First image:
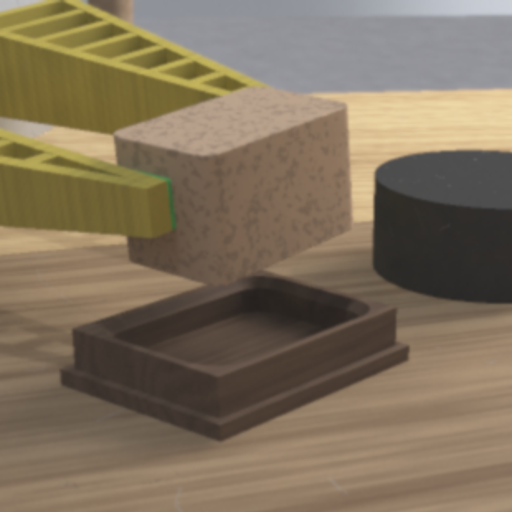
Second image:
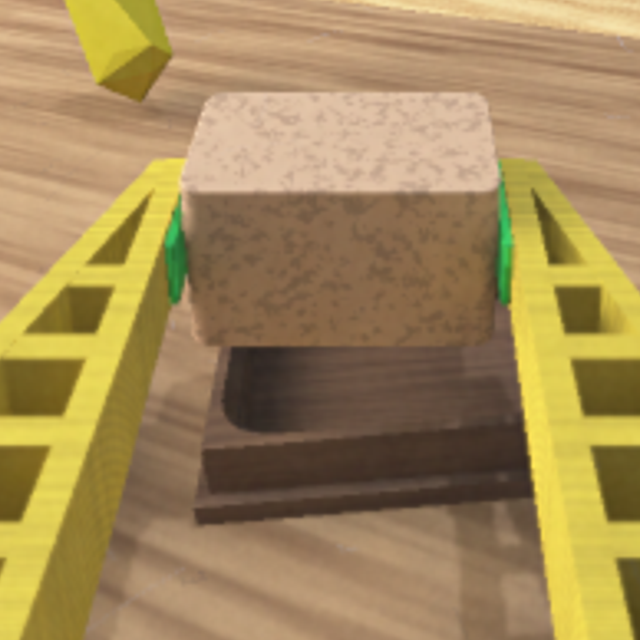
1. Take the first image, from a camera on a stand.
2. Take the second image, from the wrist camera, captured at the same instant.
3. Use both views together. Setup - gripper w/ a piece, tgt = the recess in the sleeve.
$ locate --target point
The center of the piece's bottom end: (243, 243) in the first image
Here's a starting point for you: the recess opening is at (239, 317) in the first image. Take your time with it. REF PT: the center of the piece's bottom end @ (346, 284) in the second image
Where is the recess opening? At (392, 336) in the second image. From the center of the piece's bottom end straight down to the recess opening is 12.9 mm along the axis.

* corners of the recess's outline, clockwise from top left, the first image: (99, 328), (257, 275), (371, 307), (217, 366)
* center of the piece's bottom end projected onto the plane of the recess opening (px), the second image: (356, 355)
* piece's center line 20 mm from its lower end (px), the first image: (234, 141)
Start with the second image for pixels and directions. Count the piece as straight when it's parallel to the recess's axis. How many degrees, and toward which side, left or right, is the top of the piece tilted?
5 degrees, right
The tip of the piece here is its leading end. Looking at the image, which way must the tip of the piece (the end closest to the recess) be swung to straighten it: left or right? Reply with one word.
right
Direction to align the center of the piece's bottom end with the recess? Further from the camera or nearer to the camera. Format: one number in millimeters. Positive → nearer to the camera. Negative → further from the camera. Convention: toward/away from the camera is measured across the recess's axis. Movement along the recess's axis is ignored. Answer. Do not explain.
-3
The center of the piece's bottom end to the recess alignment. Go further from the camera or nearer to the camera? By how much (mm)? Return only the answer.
further, 3 mm
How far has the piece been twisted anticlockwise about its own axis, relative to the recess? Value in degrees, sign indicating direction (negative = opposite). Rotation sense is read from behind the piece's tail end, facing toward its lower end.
-1
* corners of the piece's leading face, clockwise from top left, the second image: (218, 229), (481, 229), (496, 347), (189, 347)
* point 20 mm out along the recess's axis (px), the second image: (380, 224)
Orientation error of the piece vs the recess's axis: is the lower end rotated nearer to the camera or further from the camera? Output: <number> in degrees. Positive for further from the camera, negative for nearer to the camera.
1
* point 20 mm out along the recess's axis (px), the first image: (237, 216)
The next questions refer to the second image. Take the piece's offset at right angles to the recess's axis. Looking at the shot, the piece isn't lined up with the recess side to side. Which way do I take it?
Right
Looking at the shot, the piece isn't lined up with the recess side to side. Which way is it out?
Left
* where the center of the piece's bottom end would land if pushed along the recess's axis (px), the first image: (244, 307)
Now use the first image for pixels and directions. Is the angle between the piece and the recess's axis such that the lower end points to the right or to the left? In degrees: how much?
right, 4°
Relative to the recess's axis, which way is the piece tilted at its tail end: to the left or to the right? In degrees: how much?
left, 4°
